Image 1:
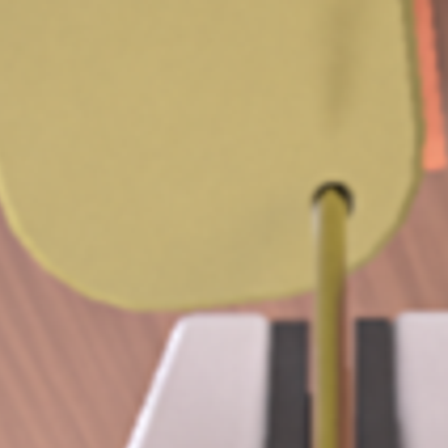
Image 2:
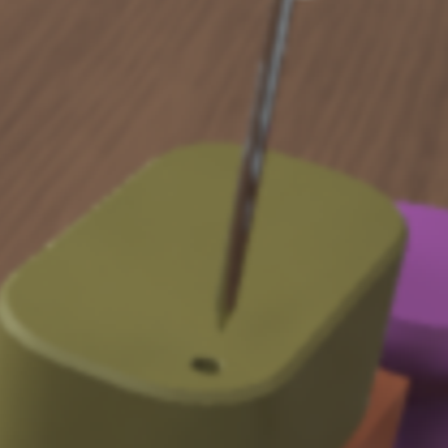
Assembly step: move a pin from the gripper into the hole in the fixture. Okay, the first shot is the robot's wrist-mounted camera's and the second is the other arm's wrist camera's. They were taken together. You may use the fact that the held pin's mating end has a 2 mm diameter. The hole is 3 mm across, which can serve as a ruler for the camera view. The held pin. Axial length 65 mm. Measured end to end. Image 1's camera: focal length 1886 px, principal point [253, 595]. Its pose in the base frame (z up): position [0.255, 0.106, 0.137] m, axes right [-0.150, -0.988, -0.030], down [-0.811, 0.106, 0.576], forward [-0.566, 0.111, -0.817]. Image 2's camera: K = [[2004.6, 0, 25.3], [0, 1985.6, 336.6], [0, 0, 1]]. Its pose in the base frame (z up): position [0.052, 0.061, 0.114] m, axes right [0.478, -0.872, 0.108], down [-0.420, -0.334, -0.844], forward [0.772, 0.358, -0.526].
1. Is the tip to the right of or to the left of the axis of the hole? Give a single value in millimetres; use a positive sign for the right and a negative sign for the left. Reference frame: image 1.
-0.2

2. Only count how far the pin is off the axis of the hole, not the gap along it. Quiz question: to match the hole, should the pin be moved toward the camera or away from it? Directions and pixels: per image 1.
Away from it

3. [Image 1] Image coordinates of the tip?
[330, 190]

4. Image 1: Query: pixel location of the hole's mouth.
[333, 202]

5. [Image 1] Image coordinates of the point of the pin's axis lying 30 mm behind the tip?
[331, 413]

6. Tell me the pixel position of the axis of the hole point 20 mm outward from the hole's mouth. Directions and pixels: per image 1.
[335, 337]

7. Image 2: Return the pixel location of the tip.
[220, 331]

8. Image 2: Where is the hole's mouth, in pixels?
[206, 364]

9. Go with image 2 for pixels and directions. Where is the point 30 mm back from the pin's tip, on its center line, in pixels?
[276, 36]

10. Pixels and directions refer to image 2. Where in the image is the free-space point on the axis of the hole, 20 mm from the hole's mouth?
[242, 175]

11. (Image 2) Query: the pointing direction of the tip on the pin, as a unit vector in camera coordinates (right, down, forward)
[-0.11, 0.84, 0.53]

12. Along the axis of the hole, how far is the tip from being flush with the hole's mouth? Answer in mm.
2.7 mm

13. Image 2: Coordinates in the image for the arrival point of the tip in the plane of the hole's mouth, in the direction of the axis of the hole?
[215, 355]

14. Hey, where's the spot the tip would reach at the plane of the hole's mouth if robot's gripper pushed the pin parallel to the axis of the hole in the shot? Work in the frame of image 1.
[330, 175]

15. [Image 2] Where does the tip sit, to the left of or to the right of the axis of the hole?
Right

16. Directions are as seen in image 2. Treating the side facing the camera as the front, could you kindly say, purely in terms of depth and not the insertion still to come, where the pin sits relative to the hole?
Behind it
